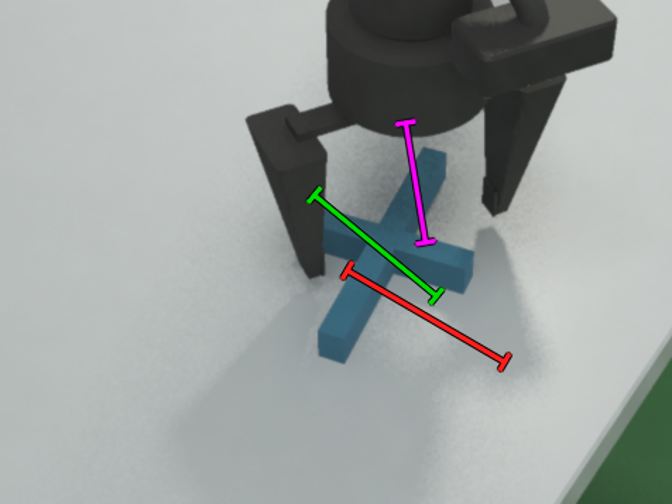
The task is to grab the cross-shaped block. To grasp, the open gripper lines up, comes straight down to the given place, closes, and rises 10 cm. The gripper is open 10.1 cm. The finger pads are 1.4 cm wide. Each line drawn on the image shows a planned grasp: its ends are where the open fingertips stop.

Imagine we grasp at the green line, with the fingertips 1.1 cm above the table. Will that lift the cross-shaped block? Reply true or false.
true
